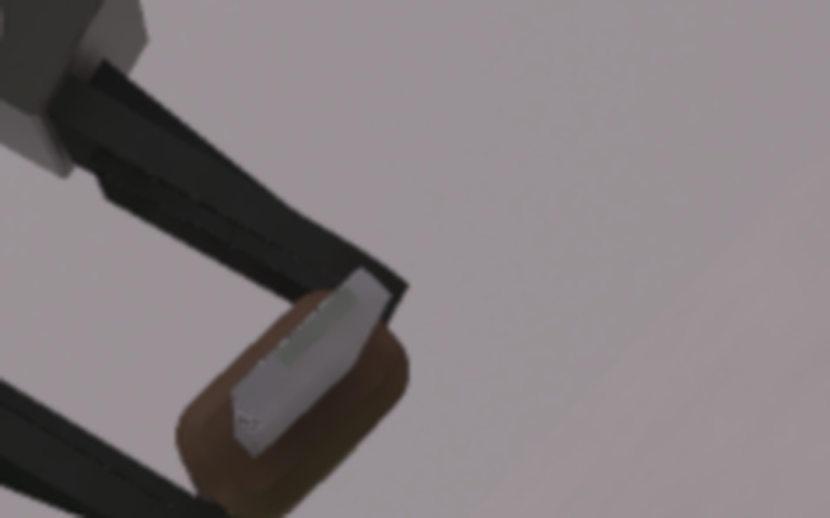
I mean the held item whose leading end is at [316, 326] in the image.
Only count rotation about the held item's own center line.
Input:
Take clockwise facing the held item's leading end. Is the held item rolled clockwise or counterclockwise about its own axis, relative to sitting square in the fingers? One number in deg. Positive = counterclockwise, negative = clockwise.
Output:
-16
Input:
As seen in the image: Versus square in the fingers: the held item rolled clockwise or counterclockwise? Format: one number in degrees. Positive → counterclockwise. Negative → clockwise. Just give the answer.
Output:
-16
